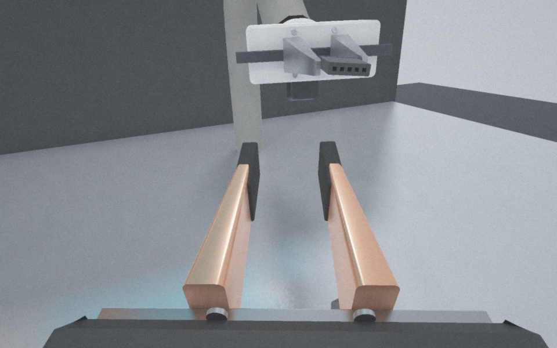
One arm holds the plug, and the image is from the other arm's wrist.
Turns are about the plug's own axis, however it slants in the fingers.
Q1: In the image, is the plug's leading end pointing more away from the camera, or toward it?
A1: toward
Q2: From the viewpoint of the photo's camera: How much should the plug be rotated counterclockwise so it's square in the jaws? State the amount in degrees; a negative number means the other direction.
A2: 6
